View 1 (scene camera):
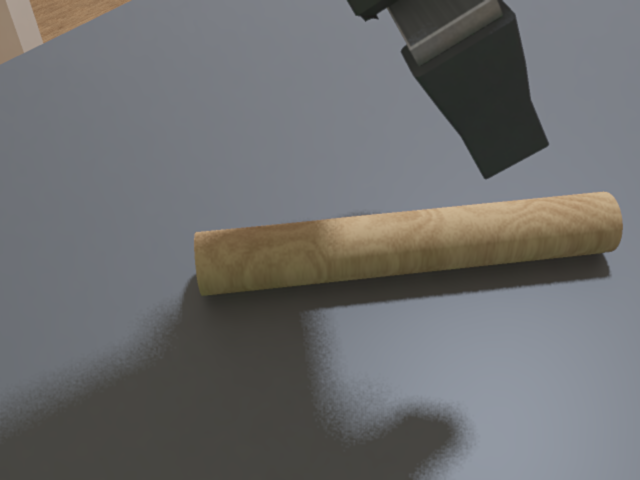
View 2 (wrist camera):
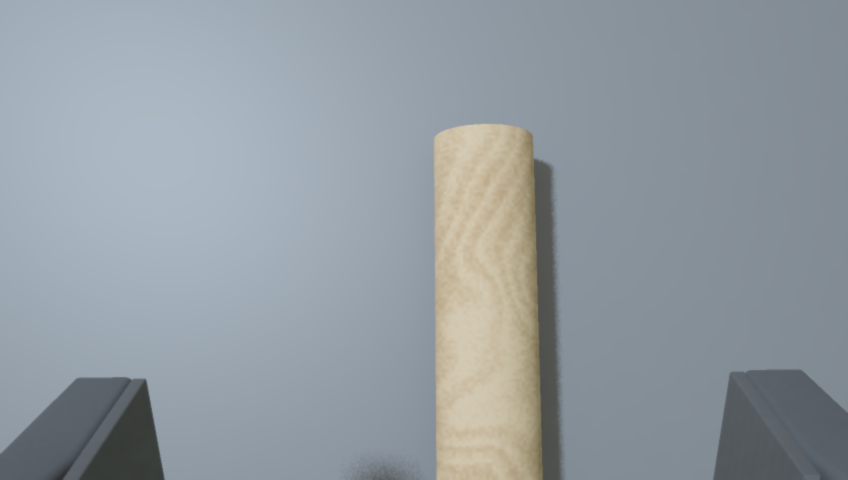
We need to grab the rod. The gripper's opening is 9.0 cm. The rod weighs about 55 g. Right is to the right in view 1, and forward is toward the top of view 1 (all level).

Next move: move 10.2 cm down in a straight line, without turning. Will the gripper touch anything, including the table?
Yes.
